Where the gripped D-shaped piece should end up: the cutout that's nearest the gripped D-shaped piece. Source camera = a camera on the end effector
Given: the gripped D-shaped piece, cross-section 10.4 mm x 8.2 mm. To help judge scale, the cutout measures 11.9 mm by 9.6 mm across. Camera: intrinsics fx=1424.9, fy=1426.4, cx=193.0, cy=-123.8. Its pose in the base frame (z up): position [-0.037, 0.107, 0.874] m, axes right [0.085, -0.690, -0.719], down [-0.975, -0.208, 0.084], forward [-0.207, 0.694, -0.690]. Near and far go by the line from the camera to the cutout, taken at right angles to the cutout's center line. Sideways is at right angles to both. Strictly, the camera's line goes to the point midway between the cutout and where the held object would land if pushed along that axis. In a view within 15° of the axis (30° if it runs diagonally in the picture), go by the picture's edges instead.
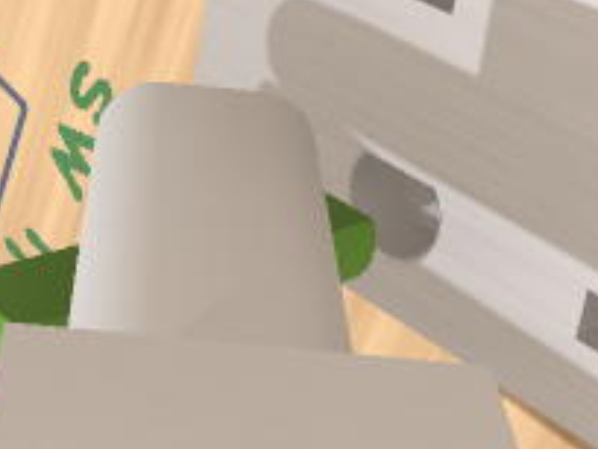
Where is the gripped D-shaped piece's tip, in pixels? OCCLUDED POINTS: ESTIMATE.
[335, 227]
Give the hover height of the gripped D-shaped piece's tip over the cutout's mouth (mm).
9.5 mm
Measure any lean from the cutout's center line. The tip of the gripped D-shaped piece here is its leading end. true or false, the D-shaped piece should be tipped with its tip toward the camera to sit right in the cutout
true
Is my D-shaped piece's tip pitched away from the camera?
Yes.
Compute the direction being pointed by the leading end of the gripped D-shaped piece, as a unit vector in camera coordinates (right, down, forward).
[0.71, -0.02, 0.71]
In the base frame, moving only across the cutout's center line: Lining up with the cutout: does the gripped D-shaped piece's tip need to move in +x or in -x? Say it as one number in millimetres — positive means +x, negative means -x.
-0.3
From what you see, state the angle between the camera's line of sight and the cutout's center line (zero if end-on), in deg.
42.0°
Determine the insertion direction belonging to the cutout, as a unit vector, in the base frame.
[0.00, 0.00, -1.00]
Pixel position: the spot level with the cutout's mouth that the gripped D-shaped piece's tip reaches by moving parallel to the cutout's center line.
[395, 203]
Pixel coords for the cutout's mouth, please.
[389, 203]
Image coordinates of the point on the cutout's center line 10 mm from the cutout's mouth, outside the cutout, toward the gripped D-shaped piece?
[327, 228]
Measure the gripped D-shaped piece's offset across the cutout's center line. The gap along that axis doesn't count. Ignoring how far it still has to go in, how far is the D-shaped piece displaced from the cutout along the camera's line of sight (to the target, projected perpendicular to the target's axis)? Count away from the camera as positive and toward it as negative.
-0.7 mm
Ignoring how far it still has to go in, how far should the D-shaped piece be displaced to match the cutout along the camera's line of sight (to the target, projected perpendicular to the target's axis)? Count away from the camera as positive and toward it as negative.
+0.7 mm
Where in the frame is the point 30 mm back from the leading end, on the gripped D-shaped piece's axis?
[109, 297]
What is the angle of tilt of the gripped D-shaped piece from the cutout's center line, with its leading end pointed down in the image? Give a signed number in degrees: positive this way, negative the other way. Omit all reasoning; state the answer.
2.7
